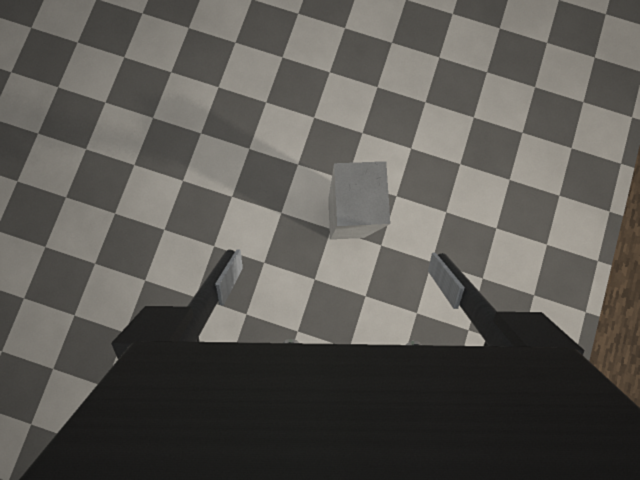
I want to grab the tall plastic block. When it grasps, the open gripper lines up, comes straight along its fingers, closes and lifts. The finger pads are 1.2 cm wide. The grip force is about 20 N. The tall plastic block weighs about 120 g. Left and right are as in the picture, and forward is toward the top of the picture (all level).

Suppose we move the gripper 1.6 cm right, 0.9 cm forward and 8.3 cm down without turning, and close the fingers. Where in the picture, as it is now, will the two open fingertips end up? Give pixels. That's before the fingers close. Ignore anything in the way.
[287, 249] and [407, 251]

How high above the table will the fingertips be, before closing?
3.3 cm

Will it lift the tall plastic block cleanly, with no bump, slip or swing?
No

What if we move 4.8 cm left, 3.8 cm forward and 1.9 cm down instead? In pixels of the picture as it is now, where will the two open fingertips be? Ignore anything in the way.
[177, 200] and [341, 203]

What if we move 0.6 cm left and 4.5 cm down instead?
[250, 259] and [395, 261]

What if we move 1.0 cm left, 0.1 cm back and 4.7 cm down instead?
[246, 261] and [390, 263]

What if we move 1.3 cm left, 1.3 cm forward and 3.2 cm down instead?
[237, 240] and [391, 243]

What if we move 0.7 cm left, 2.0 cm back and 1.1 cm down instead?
[235, 292] and [411, 295]

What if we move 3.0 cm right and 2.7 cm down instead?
[298, 259] and [456, 261]

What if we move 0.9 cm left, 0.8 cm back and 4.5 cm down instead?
[246, 270] and [391, 272]
